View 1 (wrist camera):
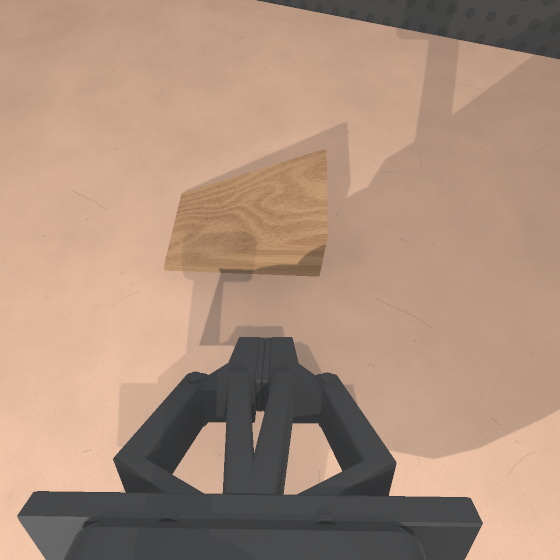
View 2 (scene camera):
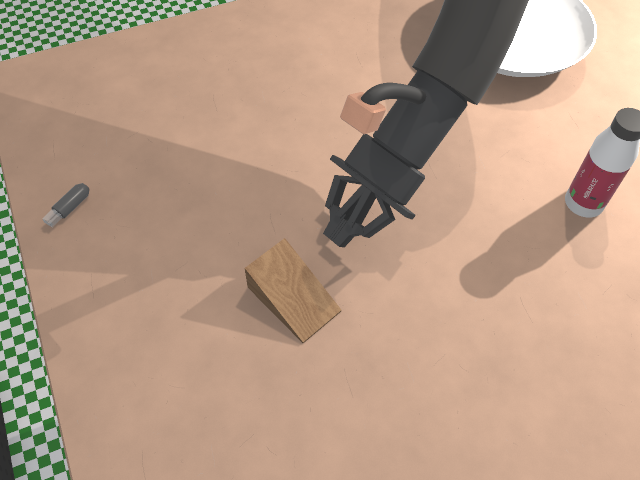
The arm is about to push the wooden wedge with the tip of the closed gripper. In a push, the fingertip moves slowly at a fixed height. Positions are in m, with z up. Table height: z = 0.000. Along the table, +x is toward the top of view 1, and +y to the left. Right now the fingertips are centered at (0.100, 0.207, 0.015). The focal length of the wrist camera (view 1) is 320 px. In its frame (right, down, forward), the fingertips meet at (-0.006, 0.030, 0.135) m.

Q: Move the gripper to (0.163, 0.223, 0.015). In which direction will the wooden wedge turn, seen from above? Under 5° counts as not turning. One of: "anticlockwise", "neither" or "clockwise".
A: clockwise

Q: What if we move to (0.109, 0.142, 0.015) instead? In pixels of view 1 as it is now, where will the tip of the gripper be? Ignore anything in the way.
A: (416, 330)
